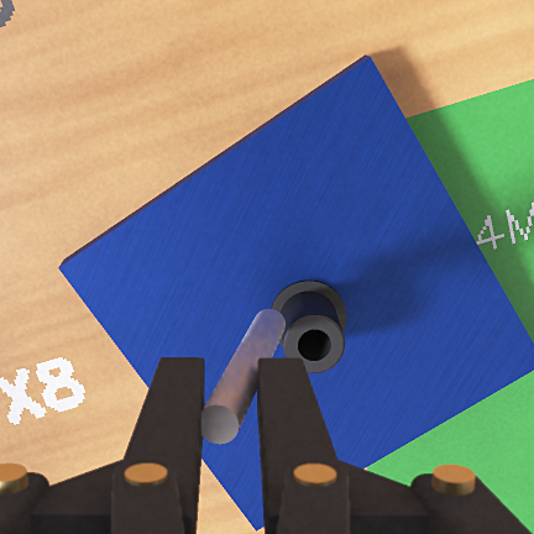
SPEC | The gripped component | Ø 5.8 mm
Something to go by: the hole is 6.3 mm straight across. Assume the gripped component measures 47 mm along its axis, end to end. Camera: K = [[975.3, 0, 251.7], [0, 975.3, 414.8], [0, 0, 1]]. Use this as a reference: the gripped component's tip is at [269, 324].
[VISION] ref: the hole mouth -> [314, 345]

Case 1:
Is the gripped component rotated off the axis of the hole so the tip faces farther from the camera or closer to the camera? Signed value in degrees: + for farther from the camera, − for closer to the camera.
3
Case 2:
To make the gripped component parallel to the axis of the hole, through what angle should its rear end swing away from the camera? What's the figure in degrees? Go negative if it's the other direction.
3
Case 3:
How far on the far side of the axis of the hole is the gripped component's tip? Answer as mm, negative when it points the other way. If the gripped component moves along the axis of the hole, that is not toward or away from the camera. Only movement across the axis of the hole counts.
-6.6
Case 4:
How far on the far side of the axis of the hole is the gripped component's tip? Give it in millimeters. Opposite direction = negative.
-6.6
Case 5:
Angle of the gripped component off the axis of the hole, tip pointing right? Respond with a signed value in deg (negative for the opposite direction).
10
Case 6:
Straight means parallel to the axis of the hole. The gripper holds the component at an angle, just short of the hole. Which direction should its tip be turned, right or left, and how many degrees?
Left, 10 degrees
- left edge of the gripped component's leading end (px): [254, 326]
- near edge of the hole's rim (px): [311, 329]
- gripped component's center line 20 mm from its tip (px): [251, 359]
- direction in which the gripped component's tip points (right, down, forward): [0.17, -0.38, 0.91]
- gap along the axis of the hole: 3.2 mm
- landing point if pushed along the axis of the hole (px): [269, 318]
